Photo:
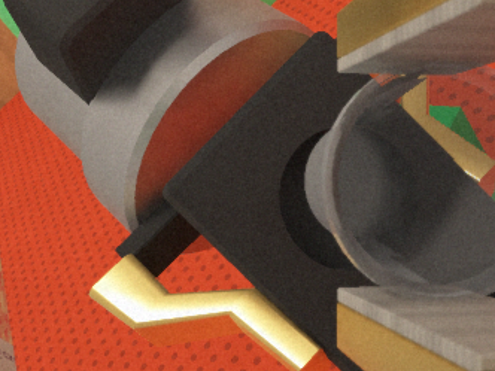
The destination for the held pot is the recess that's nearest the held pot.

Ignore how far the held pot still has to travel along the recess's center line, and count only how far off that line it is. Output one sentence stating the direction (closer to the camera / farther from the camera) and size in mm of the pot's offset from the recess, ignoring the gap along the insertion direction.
The pot is 5.4 mm closer to the camera.

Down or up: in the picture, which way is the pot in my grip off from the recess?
up

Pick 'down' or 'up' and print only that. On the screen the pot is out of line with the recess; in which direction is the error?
up

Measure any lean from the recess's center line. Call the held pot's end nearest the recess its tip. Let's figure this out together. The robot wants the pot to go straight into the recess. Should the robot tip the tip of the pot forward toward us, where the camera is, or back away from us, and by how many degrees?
Forward toward us, 2 degrees.

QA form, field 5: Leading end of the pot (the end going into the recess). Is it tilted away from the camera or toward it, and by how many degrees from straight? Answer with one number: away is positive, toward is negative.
2°

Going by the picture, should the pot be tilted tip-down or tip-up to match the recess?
tip-down

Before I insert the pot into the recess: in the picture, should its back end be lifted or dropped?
Lifted

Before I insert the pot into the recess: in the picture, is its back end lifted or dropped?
Dropped
